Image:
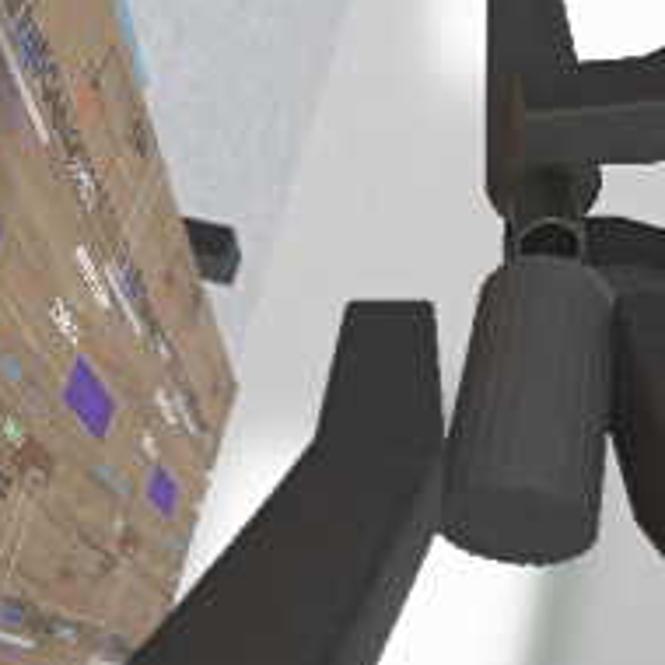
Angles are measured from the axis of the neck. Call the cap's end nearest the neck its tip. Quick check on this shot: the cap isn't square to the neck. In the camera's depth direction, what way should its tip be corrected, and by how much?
Away from the camera, 5°
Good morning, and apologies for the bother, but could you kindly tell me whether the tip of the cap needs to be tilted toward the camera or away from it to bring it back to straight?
Away
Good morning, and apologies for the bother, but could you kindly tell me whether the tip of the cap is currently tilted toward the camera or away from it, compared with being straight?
Toward
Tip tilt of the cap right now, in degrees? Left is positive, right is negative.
-9°
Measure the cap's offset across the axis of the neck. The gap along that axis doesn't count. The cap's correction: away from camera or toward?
Away from the camera.
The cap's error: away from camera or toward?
Toward the camera.
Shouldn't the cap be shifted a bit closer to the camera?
No
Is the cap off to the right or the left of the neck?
It's off to the left.
